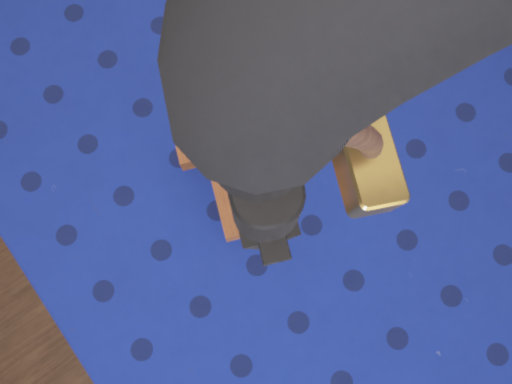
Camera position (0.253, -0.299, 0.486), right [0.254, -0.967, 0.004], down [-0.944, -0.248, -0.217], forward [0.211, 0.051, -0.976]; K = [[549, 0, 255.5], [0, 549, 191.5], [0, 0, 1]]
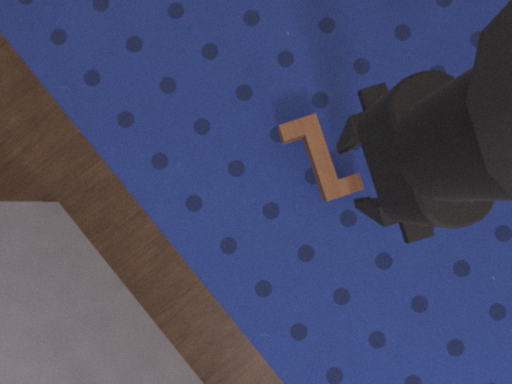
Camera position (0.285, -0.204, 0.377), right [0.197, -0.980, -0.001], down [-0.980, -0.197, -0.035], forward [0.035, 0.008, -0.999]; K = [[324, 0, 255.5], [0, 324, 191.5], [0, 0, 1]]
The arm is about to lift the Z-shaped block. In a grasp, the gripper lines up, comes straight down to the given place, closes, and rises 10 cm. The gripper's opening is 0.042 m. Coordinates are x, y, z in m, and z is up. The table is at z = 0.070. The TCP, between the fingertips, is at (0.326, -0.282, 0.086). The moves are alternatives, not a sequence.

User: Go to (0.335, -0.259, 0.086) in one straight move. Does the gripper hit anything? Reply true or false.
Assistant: true

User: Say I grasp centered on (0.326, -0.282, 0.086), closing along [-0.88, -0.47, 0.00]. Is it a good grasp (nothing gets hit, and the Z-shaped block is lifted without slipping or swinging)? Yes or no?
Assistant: Yes

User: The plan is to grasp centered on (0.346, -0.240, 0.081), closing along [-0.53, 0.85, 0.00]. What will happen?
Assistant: It's held firmly, and lifts cleanly.

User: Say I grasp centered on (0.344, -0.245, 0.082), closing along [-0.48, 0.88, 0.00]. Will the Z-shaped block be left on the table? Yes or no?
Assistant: No

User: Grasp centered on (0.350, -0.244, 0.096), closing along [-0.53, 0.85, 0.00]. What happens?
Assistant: The fingers miss it, and close on air.

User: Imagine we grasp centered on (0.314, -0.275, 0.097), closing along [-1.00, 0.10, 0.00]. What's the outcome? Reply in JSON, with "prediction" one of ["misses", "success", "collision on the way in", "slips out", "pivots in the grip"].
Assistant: {"prediction": "misses"}

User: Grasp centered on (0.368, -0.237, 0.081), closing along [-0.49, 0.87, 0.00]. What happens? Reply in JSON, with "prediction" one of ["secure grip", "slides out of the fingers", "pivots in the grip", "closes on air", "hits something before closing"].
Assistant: {"prediction": "hits something before closing"}

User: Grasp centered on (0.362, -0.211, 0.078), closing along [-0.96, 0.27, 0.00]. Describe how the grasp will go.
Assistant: A finger catches its edge, and pushes it aside.

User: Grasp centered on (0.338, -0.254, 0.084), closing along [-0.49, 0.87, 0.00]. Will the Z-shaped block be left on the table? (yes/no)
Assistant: no

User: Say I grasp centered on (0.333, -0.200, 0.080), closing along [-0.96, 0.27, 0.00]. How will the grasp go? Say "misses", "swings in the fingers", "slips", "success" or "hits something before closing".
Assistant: hits something before closing

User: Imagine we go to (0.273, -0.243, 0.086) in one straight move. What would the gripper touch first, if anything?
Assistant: The Z-shaped block
